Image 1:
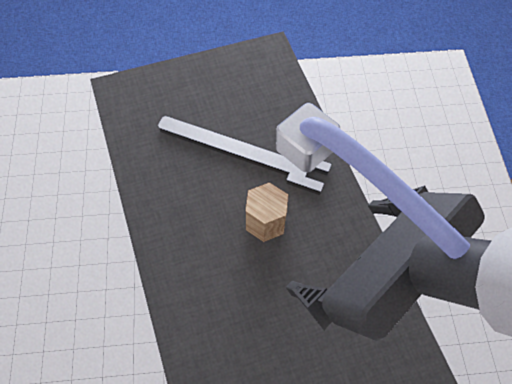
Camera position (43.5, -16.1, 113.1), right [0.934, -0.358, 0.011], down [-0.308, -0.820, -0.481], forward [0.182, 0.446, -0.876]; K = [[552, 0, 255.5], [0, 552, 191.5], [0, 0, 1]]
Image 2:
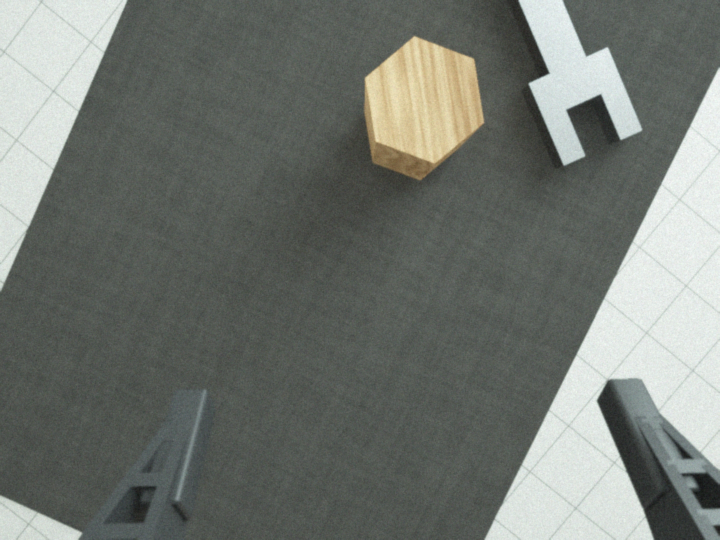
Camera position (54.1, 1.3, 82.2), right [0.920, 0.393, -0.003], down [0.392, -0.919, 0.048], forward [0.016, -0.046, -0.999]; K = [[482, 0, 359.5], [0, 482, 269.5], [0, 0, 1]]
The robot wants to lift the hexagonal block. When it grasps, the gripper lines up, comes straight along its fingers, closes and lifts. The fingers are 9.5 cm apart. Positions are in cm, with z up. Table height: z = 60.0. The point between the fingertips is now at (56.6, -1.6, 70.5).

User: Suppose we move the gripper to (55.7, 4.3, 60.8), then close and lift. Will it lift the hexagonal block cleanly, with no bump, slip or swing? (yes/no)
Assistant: no

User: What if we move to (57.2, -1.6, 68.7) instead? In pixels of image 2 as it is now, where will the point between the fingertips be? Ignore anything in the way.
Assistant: (418, 384)

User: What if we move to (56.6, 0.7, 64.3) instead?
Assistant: (415, 288)
